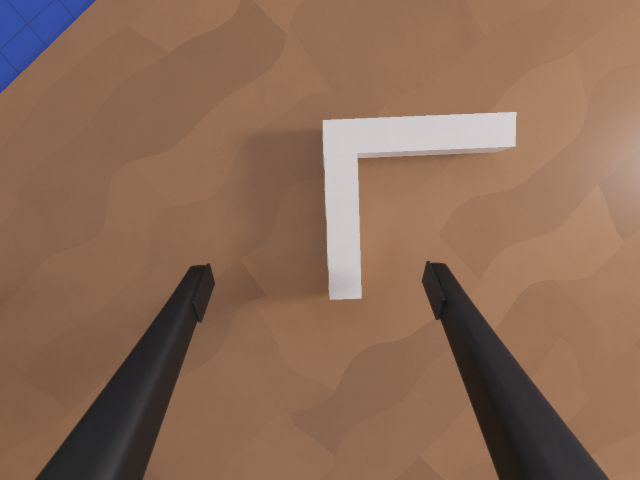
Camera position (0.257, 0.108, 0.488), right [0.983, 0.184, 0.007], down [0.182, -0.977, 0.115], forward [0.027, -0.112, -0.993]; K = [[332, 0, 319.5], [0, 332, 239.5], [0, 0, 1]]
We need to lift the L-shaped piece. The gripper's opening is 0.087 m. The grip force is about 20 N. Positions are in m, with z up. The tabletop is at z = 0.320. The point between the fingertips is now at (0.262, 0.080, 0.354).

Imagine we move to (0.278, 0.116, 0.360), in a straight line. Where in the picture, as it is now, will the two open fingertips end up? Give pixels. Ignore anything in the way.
(261, 194) and (489, 192)

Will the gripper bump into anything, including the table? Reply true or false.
false

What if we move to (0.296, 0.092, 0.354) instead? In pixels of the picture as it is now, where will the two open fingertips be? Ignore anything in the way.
(298, 259) and (509, 257)
